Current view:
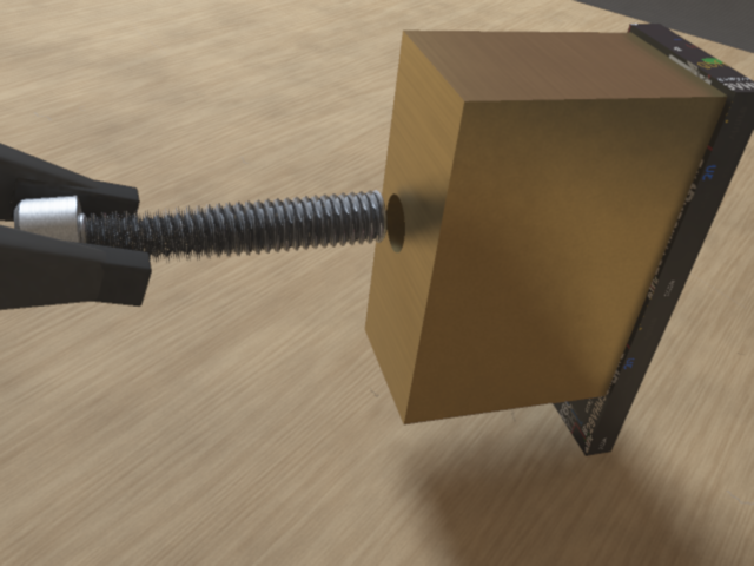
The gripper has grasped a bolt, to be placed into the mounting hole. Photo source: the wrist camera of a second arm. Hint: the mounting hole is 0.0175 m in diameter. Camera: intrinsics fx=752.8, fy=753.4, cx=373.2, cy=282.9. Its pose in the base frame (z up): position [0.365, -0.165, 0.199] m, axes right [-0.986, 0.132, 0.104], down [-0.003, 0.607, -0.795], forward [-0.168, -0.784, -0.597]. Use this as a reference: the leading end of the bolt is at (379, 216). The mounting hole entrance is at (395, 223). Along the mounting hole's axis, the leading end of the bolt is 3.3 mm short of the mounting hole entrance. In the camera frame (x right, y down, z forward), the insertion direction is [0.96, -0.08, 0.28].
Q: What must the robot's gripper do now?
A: Shift the bolt 2 mm down in the image and 5 mm towards the camera. Then push it straight in.

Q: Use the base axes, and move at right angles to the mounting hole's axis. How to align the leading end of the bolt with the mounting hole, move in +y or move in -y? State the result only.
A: +y

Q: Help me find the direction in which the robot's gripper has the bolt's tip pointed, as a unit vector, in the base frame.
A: [-0.99, -0.16, 0.02]

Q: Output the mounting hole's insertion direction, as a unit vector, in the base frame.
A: [-0.99, -0.14, 0.00]

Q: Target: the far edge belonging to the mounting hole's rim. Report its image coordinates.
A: (386, 223)

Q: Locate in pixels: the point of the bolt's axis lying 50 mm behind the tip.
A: (208, 231)

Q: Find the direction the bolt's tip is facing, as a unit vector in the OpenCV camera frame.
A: [0.95, -0.11, 0.28]

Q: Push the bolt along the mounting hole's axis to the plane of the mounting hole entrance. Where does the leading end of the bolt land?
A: (389, 215)

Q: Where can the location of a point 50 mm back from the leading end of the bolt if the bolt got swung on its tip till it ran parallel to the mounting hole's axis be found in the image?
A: (208, 227)
